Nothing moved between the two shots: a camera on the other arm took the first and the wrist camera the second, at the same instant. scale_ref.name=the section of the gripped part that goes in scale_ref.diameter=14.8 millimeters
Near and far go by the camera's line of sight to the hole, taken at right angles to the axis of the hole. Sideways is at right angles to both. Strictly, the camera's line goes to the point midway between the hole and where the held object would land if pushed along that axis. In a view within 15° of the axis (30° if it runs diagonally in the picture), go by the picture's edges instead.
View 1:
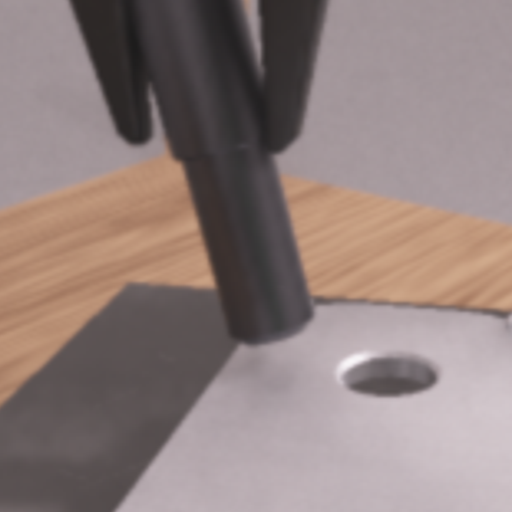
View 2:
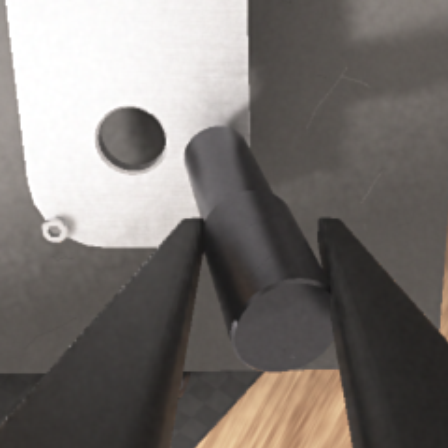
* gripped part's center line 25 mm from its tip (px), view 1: x=235, y=187
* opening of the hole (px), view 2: x=131, y=140
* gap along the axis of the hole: 4.7 mm
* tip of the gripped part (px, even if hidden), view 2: x=214, y=152
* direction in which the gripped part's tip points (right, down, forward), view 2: [-0.25, -0.38, 0.89]
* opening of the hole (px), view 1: x=388, y=373
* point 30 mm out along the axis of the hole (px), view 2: x=102, y=197
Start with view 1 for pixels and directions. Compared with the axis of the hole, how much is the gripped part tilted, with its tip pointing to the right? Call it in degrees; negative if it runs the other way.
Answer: 12.3
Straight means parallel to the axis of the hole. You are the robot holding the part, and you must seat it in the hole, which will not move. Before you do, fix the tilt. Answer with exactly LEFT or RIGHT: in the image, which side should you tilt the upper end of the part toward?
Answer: RIGHT
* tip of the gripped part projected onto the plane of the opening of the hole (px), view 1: x=276, y=359
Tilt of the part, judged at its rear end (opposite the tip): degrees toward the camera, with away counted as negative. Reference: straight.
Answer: -10.0°
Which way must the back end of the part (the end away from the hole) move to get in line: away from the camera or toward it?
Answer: Toward it
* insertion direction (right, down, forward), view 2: [0.00, -0.28, 0.96]
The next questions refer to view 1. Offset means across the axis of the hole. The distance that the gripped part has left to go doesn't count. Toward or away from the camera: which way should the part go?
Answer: Toward the camera
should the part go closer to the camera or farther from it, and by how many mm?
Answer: closer to the camera, 6.2 mm
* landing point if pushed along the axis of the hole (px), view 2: x=216, y=145
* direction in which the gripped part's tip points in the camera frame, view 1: [0.24, 0.92, 0.31]
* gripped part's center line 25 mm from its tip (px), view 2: x=239, y=211
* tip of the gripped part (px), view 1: x=274, y=334
